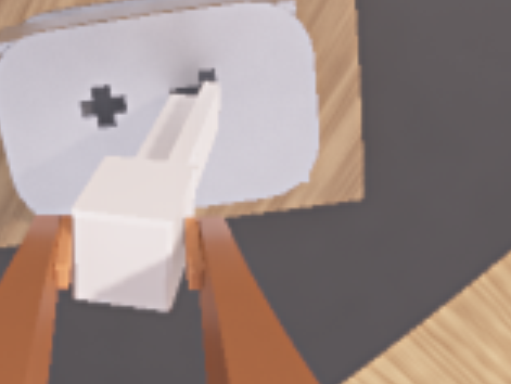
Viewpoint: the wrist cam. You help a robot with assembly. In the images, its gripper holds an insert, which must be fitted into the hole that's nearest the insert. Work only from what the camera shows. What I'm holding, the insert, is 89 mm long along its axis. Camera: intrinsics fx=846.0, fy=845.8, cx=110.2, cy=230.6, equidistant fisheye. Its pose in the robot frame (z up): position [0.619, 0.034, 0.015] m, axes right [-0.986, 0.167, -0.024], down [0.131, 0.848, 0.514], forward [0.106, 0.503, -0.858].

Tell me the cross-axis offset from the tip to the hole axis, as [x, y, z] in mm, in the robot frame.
[0.0, 0.1, 0.0]
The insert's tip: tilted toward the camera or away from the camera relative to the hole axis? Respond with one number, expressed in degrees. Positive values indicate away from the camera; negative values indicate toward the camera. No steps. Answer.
5
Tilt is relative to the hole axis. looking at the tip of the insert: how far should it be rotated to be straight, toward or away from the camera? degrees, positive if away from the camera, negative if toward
-5°
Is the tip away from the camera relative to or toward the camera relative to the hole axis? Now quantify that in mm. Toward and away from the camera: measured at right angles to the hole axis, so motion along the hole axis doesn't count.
Toward, 0.1 mm
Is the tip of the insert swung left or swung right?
It's swung right.
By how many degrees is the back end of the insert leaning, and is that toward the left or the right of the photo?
12°, toward the left.
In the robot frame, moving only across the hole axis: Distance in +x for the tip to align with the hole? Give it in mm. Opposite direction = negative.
0.0
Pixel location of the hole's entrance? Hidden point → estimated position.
[193, 94]
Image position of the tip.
[195, 104]
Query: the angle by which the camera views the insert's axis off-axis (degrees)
21 degrees
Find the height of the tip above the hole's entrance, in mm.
7.5 mm
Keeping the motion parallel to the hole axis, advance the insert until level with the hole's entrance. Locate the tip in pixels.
[193, 94]
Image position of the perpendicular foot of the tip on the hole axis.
[195, 104]
